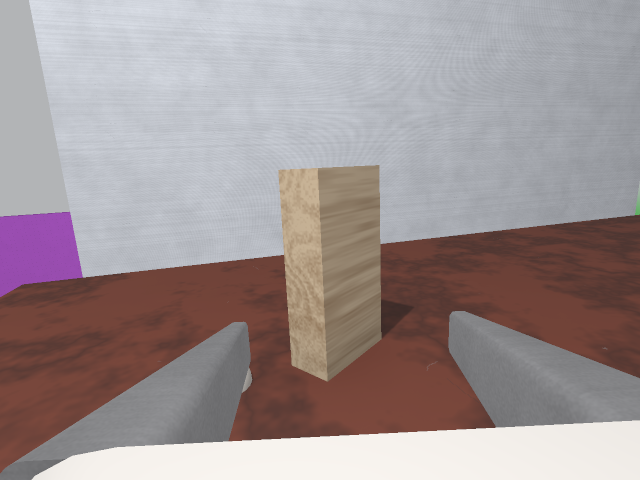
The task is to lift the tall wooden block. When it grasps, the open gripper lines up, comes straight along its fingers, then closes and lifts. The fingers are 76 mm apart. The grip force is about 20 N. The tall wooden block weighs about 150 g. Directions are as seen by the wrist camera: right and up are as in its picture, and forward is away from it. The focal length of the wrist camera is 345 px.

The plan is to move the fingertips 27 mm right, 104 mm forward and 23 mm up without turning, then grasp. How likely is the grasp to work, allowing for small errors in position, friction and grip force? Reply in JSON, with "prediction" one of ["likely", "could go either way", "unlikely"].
{"prediction": "unlikely"}

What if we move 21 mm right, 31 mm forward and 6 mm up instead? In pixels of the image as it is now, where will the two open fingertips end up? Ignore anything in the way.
(307, 308) and (468, 300)

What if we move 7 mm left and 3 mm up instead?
(229, 332) and (429, 322)
